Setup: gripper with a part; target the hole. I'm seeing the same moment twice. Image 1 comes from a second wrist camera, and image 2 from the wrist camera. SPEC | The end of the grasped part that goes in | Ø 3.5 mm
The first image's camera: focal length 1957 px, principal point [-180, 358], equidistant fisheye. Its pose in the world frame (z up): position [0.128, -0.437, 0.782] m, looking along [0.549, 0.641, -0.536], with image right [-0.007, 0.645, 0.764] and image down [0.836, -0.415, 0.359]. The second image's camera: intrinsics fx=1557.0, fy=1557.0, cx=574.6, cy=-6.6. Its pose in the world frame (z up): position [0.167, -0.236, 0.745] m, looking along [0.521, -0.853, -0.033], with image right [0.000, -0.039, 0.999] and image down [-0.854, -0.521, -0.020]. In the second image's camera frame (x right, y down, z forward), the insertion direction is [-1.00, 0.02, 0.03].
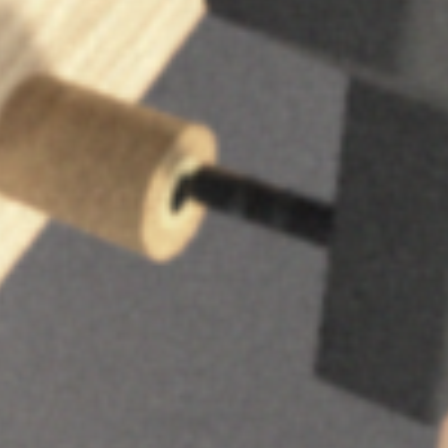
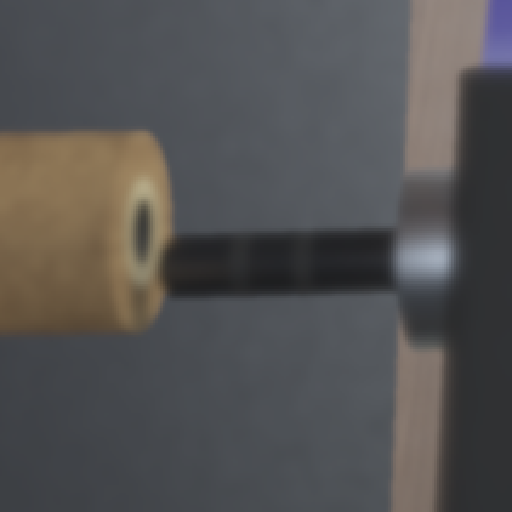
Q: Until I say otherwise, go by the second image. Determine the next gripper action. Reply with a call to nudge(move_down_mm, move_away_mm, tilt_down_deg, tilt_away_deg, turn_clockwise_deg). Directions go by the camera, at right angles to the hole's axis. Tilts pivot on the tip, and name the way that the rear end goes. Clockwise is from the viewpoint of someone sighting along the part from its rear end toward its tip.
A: nudge(-2.0, 0.1, 1, 3, 0)
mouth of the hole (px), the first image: [180, 193]
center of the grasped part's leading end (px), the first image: [193, 180]
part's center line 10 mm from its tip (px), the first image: [308, 219]
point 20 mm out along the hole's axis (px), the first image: [405, 279]
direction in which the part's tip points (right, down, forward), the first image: [-0.80, -0.33, 0.50]
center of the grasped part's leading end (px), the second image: [164, 267]
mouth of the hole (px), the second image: [142, 231]
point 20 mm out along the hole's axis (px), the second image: [500, 226]
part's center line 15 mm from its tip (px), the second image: [432, 258]
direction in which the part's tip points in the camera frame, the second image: [-1.00, 0.05, 0.08]
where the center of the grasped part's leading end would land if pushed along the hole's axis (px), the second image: [140, 267]
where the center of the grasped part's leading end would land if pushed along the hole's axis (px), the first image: [178, 175]
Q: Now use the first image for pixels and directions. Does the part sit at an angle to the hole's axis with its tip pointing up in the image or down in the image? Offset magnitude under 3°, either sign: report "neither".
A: neither
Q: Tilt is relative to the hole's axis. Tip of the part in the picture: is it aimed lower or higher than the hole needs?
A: lower
